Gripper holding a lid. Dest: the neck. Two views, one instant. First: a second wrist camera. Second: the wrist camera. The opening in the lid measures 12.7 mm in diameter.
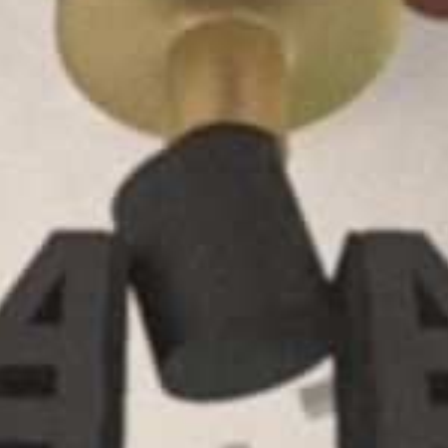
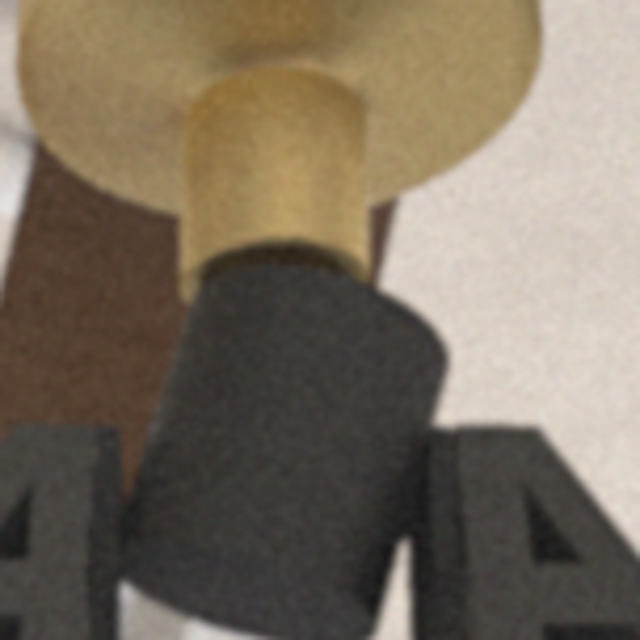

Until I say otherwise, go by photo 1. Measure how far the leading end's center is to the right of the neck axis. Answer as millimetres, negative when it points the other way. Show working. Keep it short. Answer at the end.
Leading end at (196, 191), neck at (226, 160)
Gap along the axis ≈ 3.2 mm
Pushed straight on, it lands at (196, 161)
Its miss has a component of 30.0 px left
Scale that way ≈ 11.21 px/mm
Offset = 30.0 / 11.21 = 2.7 mm
So: -2.7

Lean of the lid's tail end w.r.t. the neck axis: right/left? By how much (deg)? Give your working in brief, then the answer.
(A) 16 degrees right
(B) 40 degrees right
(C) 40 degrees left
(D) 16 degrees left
Leading end at (196, 191)
10 mm back along its center line: (227, 284)
If it were straight, that would be at (195, 288)
The difference has a component of 31.8 px right
At about 11.89 px/mm, that's 31.8 / 11.89 = 2.7 mm
Its tail end leans asin(2.7 / 10) = 16° that way, so its leading end points left
So: A

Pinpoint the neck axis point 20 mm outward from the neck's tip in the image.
(228, 360)

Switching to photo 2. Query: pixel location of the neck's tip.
(274, 288)

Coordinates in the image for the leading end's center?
(319, 335)

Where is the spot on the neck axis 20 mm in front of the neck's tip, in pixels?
(275, 603)

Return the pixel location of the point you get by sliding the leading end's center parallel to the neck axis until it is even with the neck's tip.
(318, 287)
